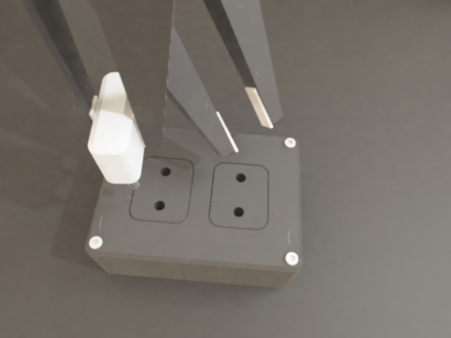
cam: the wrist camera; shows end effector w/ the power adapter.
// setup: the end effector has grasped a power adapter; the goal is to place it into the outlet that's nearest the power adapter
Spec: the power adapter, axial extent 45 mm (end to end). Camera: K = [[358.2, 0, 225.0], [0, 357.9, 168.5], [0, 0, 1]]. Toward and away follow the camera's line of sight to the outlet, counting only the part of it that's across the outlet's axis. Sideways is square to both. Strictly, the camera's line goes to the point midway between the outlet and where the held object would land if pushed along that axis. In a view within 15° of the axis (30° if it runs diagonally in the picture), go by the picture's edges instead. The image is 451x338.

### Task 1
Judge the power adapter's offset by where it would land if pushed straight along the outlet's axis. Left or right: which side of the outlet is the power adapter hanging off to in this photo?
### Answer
left
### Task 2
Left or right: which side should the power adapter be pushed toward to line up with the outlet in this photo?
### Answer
right
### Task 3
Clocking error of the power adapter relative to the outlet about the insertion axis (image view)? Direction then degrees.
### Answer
CCW 4 deg
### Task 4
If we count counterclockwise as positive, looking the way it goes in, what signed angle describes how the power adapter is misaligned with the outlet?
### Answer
4°
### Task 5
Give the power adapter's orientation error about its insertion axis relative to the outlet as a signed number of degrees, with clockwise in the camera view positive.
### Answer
-4°
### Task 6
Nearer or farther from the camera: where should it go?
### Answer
nearer
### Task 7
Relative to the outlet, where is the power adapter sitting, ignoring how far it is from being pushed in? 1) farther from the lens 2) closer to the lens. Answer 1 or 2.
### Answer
1
